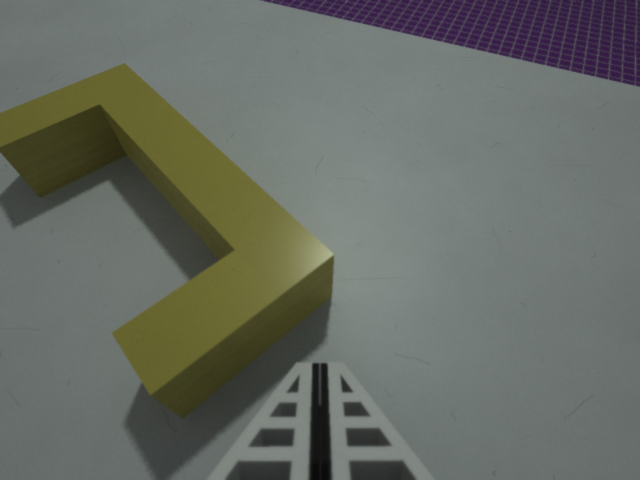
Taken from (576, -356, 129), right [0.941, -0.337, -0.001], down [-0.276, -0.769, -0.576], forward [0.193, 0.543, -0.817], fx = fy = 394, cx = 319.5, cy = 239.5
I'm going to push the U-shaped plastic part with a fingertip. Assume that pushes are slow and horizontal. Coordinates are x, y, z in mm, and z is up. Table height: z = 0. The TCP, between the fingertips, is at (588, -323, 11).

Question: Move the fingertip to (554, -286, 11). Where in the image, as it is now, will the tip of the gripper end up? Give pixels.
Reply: (184, 298)

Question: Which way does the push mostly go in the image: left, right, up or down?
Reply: left

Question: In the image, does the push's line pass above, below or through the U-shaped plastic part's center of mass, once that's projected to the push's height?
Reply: Below it

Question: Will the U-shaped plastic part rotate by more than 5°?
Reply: Yes

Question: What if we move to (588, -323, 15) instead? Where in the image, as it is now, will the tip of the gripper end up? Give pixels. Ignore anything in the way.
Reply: (319, 368)

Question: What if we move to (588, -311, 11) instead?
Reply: (306, 333)

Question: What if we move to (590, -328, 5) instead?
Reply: (331, 391)
